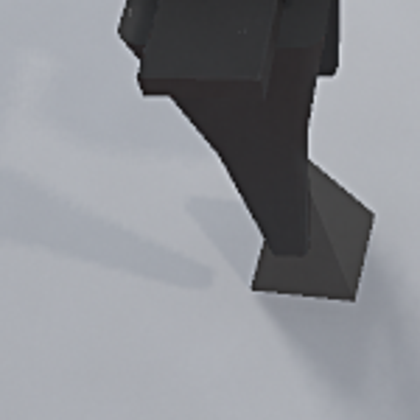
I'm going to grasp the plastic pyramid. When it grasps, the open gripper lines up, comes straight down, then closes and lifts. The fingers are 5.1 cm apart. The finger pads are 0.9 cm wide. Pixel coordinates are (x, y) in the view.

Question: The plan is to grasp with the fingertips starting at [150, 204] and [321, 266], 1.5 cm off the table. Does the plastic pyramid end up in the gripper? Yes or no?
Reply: No
